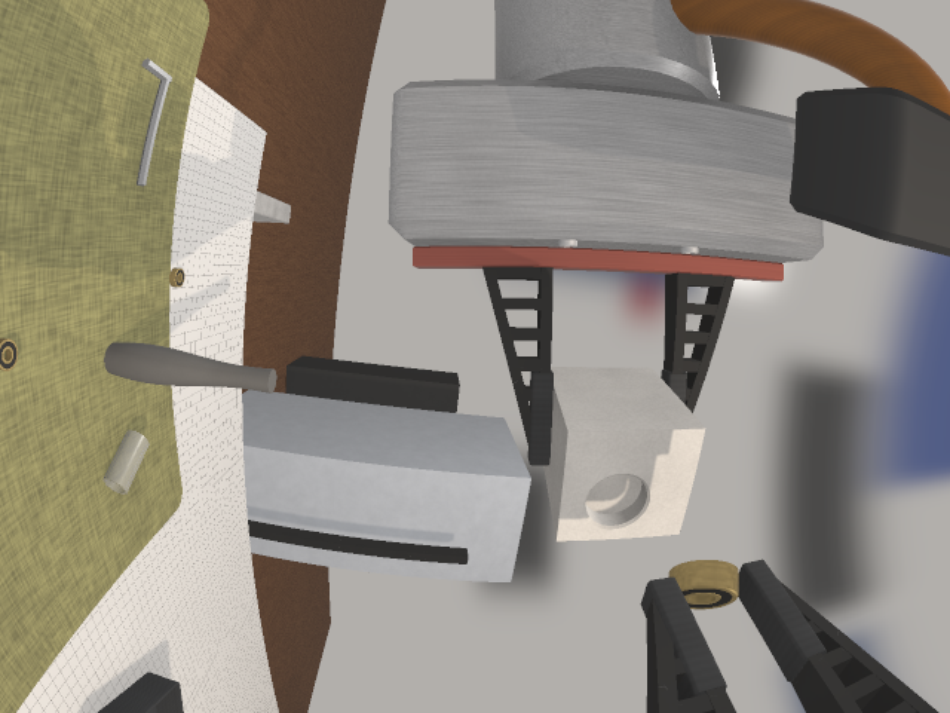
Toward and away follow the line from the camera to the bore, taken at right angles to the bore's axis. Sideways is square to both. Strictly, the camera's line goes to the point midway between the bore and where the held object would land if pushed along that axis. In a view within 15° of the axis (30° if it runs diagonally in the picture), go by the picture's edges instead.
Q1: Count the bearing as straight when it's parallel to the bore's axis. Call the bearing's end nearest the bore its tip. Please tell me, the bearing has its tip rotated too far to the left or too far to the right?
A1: Too far to the right.
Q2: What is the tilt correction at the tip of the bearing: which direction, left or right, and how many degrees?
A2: Left, 25°
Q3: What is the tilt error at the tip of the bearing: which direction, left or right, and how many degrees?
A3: Right, 25°
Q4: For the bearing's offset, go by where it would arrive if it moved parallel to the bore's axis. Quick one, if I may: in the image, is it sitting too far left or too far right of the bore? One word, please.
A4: right
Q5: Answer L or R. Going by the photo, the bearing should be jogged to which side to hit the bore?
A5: L
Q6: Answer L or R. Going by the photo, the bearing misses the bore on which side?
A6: R
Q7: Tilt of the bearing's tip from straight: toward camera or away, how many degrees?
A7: Toward, 16°
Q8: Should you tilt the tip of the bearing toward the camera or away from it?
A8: away
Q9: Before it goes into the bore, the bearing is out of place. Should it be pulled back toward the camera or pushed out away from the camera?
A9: Pulled back
